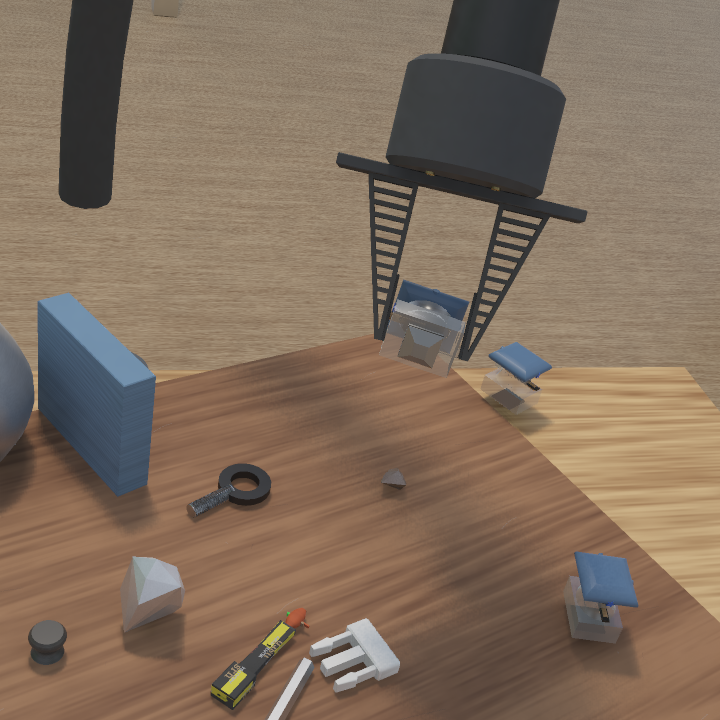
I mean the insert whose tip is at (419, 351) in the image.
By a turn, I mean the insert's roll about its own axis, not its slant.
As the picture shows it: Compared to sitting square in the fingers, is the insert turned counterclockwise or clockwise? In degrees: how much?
5.6 deg clockwise
